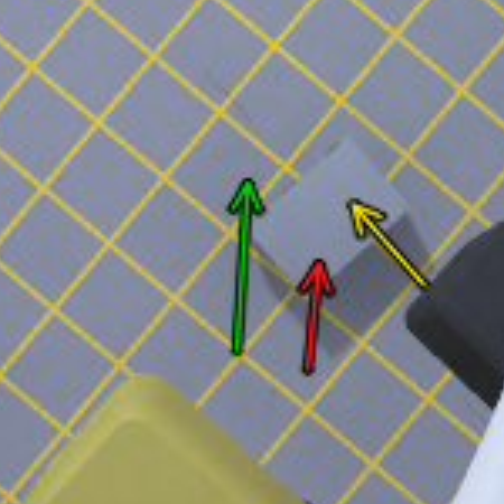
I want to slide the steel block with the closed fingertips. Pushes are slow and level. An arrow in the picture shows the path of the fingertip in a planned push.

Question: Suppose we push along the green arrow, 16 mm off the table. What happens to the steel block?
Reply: It slides, and turns clockwise by about 35° (seen from above).
